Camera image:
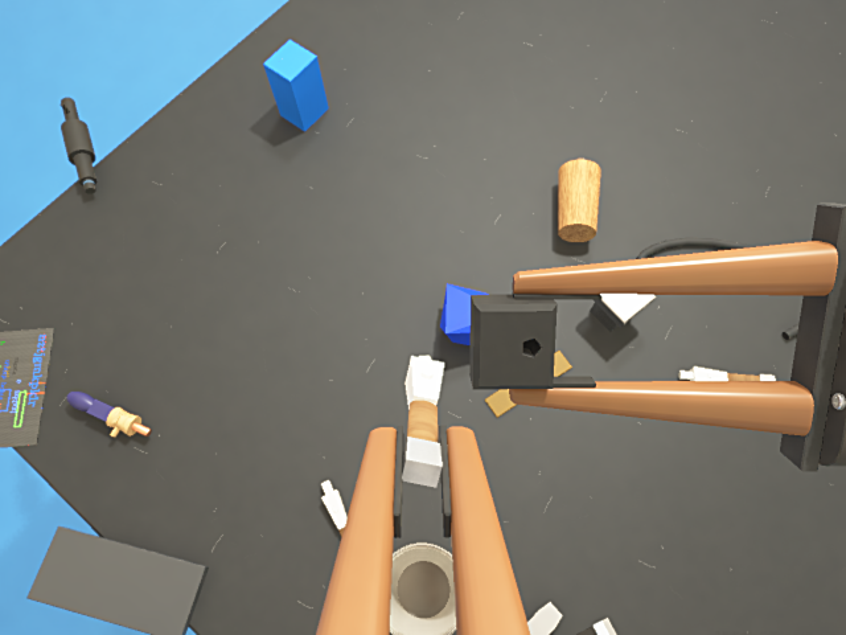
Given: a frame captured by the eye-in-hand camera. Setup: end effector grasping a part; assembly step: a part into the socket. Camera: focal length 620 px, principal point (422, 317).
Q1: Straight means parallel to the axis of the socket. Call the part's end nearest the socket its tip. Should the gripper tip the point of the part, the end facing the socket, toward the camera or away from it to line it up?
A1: Away from it

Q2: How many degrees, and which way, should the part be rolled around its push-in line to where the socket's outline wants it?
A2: 13° counterclockwise.

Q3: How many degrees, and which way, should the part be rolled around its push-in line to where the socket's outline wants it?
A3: 13° counterclockwise.

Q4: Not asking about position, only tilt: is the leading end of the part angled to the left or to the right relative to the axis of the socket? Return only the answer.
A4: right

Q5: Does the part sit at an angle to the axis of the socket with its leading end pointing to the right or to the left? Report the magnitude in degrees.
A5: 2° right
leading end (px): (424, 362)
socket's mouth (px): (531, 348)
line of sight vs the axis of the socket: 20°
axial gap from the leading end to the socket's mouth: 0.3 mm
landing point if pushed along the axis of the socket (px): (424, 362)
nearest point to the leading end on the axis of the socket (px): (531, 348)
